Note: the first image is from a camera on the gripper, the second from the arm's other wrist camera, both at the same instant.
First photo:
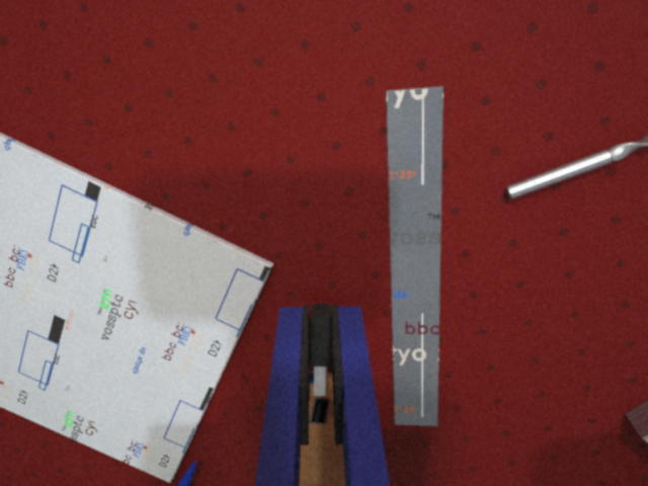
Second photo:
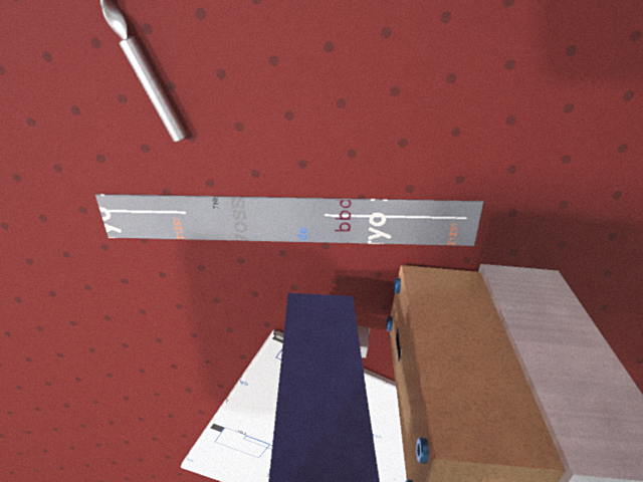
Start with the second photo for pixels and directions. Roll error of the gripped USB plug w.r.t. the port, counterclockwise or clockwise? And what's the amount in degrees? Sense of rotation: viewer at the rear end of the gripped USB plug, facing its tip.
counterclockwise, 8 deg
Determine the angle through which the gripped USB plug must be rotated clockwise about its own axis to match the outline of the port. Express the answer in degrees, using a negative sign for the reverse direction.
8
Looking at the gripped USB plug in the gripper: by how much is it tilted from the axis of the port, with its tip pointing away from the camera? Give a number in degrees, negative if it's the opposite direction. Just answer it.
-5
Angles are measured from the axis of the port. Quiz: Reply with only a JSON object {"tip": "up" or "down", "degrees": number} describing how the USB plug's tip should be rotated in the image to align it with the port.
{"tip": "up", "degrees": 5}
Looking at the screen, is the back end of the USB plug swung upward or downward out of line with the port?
upward
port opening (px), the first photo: [320, 410]
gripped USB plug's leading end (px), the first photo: [319, 386]
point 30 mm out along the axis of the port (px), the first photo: [320, 340]
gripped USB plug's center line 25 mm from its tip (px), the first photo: [321, 322]
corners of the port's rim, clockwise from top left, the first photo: [316, 398], [328, 399], [324, 423], [311, 422]
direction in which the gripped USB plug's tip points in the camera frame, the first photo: [-0.02, 0.97, 0.24]
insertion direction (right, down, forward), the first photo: [0.00, 0.93, 0.36]
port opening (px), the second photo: [398, 344]
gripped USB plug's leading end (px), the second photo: [368, 342]
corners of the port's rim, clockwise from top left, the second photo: [397, 327], [401, 353], [398, 363], [395, 337]
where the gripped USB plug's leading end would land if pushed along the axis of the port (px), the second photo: [398, 345]
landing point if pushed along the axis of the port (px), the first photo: [319, 410]
